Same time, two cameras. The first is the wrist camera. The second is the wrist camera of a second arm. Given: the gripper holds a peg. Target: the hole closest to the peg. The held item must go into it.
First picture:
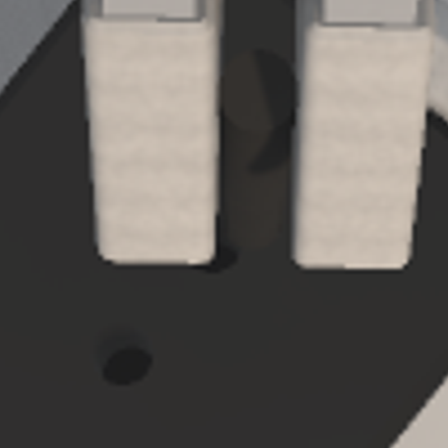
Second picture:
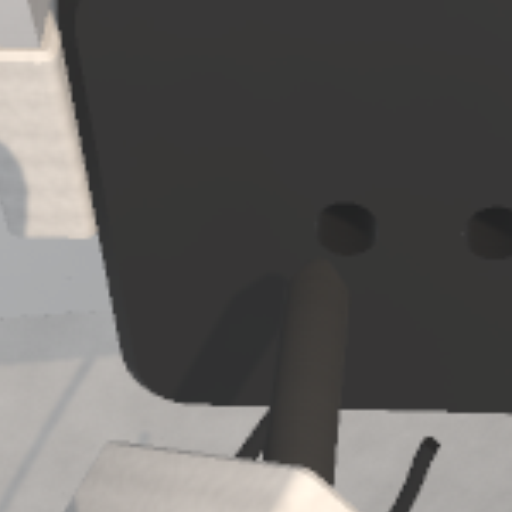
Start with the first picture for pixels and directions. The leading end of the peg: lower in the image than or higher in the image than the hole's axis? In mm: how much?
1 mm lower
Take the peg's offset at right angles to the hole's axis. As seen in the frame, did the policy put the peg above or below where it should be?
Below
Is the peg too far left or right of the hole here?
right
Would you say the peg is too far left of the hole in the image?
No
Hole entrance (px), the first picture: [211, 241]
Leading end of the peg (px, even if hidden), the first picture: [251, 226]
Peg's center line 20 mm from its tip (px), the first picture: [254, 158]
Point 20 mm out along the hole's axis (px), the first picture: [207, 182]
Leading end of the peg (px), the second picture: [319, 269]
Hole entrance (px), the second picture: [346, 229]
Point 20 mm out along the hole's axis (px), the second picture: [333, 409]
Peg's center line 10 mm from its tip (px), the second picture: [309, 363]
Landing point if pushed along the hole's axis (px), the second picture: [325, 198]
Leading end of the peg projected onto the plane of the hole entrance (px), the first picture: [251, 248]
